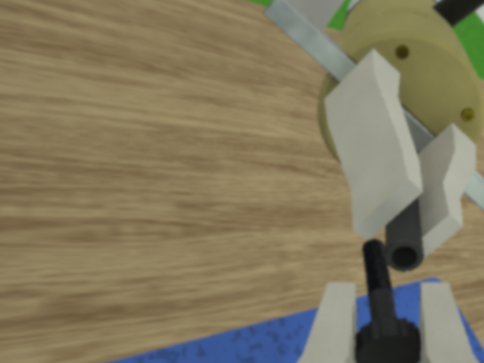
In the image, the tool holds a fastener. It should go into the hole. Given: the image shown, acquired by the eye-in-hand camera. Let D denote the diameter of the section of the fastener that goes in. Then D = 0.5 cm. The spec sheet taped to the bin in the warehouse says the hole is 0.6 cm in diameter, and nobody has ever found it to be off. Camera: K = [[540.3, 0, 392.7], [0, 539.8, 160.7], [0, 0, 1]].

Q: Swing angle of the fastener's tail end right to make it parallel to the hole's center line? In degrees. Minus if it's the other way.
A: -7.2
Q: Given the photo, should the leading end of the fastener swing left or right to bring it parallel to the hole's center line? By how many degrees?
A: 7.2° right
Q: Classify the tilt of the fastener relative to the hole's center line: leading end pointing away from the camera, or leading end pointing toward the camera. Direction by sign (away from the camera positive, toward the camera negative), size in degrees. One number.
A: -9.3
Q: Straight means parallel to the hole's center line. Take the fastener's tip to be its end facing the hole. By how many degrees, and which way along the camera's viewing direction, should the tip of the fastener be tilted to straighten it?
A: 9.3° away from the camera
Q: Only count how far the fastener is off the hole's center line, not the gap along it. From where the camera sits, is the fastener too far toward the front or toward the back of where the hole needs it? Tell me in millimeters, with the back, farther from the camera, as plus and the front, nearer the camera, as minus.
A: -8 mm
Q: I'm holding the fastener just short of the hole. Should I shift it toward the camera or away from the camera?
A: I should shift it away from the camera.
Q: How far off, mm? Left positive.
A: 7 mm
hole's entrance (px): [404, 257]
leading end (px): [373, 246]
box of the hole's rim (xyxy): [391, 246, 417, 267]
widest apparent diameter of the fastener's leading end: 23 px
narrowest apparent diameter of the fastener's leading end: 16 px
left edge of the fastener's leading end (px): [361, 247]
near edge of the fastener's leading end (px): [373, 238]
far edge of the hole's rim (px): [404, 267]
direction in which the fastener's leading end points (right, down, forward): [-0.13, -0.57, 0.81]
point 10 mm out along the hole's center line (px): [405, 284]
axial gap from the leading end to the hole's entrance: 7 mm
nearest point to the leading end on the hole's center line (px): [405, 276]
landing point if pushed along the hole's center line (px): [374, 228]
